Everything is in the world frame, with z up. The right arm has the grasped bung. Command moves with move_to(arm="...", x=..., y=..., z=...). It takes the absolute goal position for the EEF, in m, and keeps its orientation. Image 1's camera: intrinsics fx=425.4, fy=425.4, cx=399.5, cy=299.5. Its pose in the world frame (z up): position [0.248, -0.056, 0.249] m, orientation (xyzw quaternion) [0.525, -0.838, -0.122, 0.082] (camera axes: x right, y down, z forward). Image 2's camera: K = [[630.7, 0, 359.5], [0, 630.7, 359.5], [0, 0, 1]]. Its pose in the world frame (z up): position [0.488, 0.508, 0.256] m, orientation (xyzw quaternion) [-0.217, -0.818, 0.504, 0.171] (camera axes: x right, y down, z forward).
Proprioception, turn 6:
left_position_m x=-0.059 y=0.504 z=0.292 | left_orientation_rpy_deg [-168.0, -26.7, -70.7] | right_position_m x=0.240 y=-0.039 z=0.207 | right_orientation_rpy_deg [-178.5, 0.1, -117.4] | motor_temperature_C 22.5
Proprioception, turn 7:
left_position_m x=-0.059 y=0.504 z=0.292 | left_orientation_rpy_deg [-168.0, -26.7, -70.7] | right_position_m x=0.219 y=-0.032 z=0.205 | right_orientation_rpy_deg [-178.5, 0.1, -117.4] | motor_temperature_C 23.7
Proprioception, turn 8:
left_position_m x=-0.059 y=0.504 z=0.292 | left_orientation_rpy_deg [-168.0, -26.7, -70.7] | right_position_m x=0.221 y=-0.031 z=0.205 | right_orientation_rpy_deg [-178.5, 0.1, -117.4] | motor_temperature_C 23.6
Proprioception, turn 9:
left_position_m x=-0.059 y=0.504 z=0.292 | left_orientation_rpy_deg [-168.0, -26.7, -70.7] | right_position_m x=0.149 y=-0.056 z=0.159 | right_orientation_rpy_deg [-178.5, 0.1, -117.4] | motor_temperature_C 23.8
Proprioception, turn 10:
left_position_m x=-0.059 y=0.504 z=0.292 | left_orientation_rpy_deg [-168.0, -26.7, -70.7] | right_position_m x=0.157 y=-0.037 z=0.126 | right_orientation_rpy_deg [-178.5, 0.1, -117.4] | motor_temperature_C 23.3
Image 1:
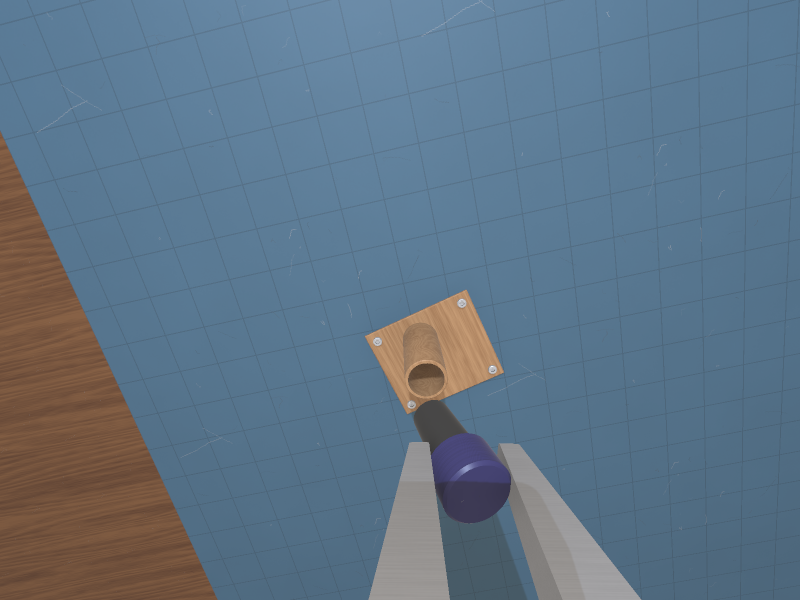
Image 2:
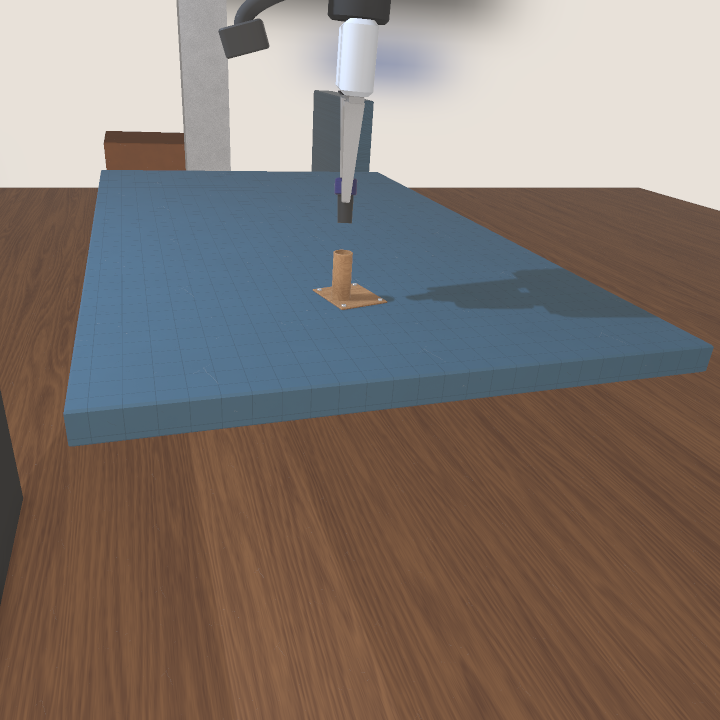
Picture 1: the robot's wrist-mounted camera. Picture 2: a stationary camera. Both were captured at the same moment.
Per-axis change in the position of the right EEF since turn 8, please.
x=-0.064 y=-0.006 z=-0.079

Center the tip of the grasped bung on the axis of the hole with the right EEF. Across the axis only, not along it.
move_to(arm="right", x=0.157, y=-0.037, z=0.126)

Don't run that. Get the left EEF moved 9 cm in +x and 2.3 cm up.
move_to(arm="left", x=0.031, y=0.504, z=0.315)
